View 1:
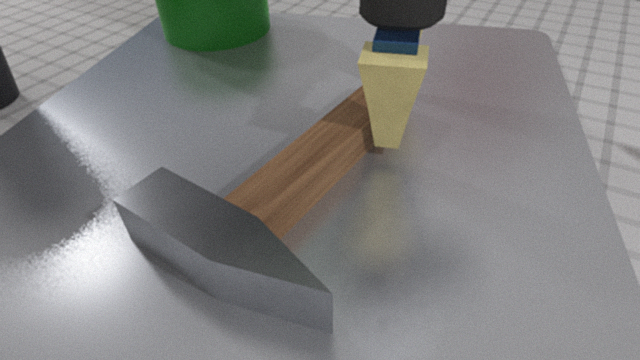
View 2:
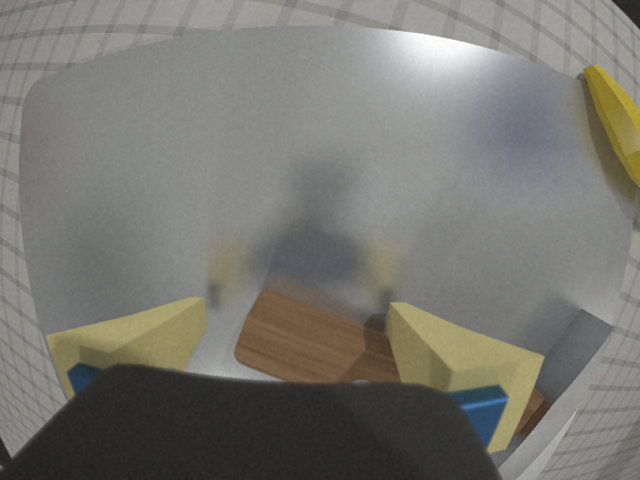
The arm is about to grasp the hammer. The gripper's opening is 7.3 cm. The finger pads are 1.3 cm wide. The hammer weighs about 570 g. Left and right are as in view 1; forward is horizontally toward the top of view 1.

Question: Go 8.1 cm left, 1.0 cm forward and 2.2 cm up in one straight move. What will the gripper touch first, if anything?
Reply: The hammer
